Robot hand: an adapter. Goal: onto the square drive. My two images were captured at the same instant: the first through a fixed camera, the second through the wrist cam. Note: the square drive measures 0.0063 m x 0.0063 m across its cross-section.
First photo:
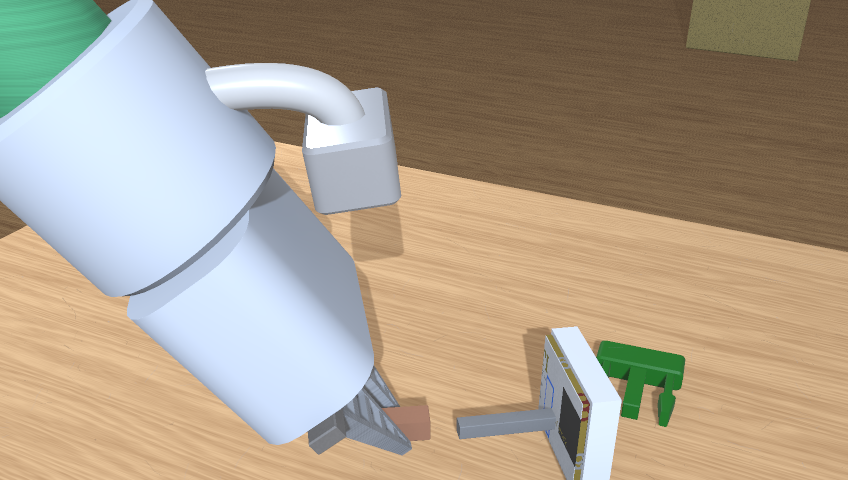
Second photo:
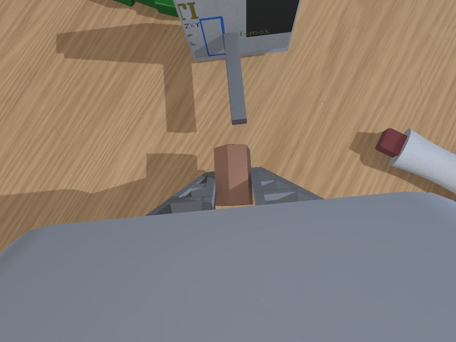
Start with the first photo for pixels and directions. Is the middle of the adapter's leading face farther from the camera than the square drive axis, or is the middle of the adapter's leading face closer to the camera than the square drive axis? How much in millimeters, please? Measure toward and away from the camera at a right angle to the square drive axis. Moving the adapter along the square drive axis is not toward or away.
2.3 mm farther

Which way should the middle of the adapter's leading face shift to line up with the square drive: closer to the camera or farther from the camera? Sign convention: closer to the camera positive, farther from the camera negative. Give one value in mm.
2.3

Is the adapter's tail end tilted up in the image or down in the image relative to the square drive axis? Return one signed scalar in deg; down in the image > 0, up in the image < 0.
-2

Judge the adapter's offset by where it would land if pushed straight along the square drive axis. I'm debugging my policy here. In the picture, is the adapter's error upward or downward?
Upward

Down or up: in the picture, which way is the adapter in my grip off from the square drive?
up

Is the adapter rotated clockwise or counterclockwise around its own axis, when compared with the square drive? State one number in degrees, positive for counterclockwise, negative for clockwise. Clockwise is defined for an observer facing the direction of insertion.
-19

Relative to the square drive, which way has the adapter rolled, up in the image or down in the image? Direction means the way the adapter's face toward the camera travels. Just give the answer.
Down
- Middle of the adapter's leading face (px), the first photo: (428,422)
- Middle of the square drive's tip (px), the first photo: (458,428)
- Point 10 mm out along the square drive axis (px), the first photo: (433,431)
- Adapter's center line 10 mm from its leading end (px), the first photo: (403,424)
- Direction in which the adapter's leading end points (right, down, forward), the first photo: [0.99, -0.04, 0.12]
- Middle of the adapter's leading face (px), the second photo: (232,148)
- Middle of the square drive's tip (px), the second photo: (239,121)
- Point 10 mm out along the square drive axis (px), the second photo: (241,144)
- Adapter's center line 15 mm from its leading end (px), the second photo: (233,184)
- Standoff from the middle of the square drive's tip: 11.4 mm
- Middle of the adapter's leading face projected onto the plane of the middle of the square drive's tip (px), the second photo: (229,121)
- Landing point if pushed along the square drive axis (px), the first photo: (456,419)
